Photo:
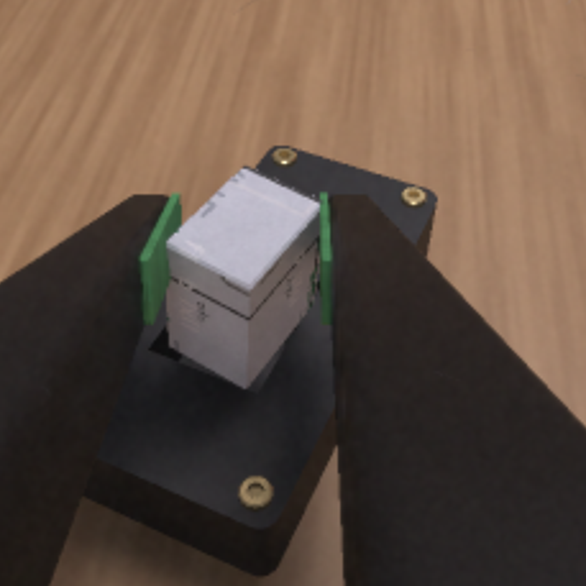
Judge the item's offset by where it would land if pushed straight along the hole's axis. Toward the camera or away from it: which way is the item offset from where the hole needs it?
Toward

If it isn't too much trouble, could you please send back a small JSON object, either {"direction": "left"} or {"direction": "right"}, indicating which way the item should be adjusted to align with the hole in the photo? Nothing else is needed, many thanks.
{"direction": "left"}

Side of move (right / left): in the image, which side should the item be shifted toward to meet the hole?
Left

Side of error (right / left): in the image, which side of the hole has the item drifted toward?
Right

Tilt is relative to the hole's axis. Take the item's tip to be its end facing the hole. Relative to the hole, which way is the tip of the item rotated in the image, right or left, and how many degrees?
Left, 2 degrees

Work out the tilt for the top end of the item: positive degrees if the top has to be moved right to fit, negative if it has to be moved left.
-2°

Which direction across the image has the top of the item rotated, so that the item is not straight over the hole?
Right

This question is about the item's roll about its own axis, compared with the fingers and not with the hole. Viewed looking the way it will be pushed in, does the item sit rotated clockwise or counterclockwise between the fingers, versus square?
clockwise

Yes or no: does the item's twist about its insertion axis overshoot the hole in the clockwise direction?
Yes
